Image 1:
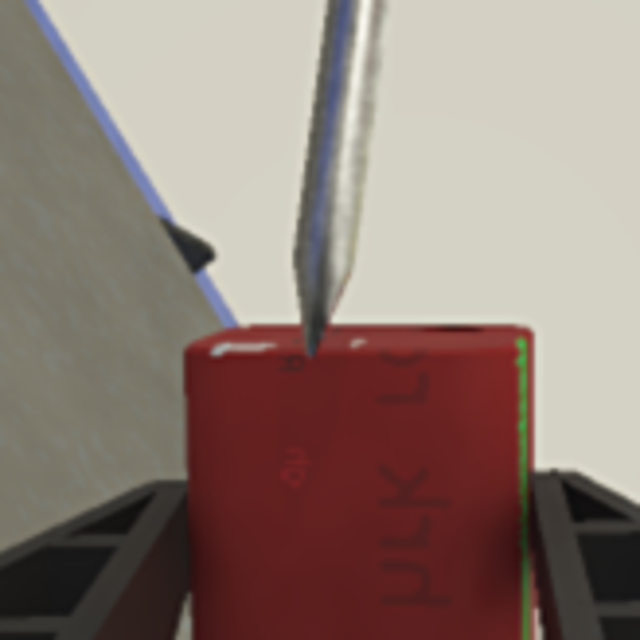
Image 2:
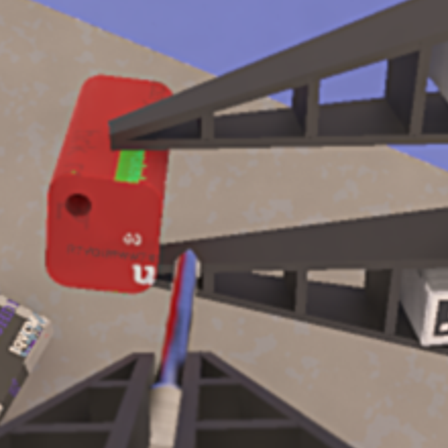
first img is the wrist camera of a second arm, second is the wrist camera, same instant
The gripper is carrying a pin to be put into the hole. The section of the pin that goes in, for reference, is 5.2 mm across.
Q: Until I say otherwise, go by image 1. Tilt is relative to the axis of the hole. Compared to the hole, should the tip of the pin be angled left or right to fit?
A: Right.
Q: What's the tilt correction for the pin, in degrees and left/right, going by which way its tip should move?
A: 9° right
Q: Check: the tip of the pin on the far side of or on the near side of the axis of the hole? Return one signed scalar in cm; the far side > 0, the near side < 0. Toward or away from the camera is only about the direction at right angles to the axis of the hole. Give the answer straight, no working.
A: -2.43
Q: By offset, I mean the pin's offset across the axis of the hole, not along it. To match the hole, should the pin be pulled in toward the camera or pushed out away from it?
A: Pushed out
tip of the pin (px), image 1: (310, 355)
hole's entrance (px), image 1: (451, 329)
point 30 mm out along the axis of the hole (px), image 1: (448, 14)
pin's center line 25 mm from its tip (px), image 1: (351, 56)
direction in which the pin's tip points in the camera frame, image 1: [-0.14, 0.99, 0.09]
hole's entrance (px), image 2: (78, 205)
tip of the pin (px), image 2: (189, 251)
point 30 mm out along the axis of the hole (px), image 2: (59, 279)
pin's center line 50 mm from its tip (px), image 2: (173, 358)
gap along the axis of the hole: 0.02 cm
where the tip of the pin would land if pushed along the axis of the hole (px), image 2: (189, 250)
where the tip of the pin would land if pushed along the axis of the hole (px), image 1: (310, 358)
